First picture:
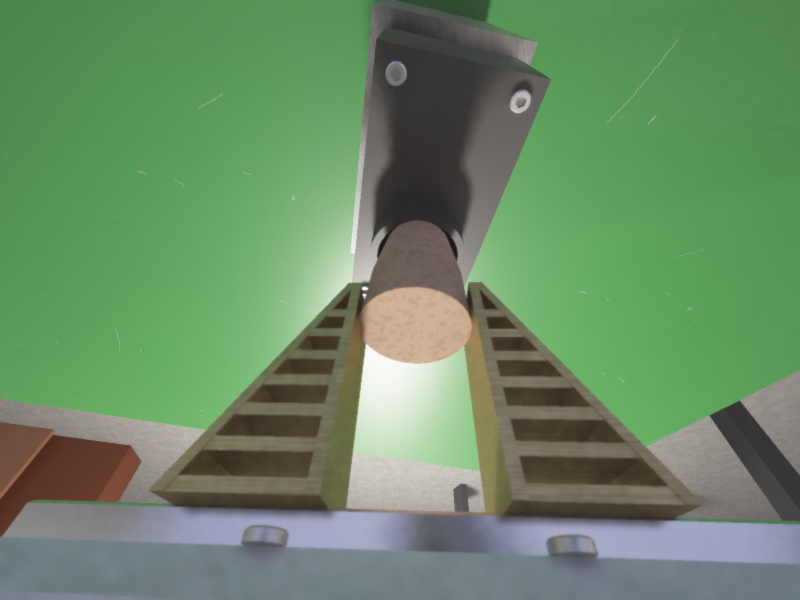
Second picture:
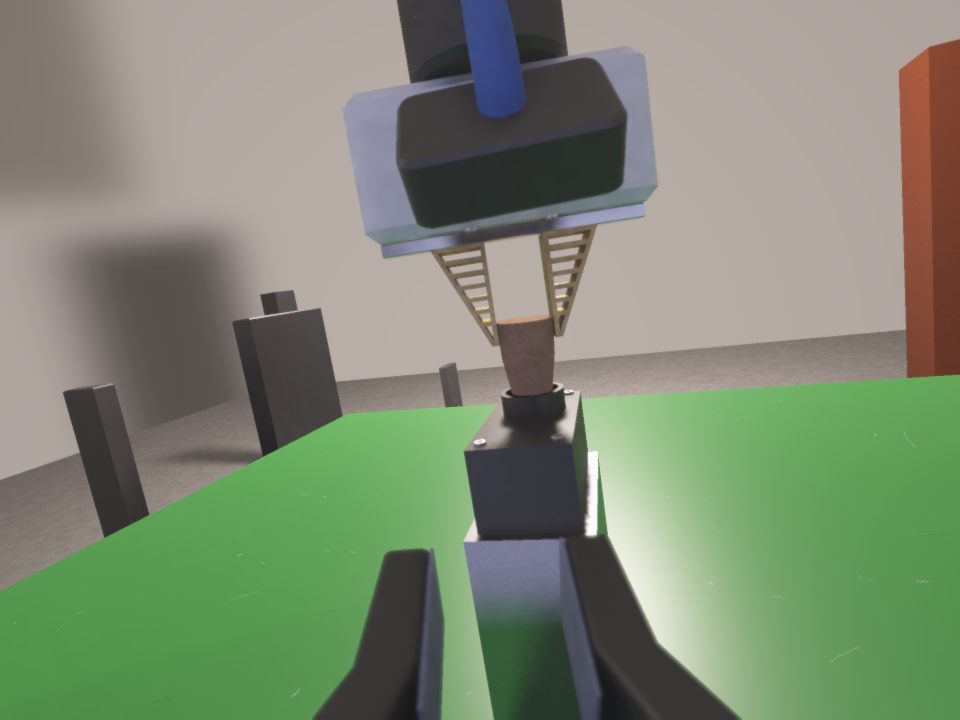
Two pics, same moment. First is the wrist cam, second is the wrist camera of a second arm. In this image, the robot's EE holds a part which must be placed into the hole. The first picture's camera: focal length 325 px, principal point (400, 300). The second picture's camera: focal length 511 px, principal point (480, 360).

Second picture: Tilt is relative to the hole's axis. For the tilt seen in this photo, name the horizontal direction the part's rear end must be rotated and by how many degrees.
Left, 2°
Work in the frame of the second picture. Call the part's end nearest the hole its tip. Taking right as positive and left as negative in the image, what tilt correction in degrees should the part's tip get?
2°
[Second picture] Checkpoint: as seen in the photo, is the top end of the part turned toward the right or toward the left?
right
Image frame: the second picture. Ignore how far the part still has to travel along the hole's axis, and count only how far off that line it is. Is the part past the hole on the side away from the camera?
No
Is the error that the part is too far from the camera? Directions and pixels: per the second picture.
No
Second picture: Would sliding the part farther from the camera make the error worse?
No
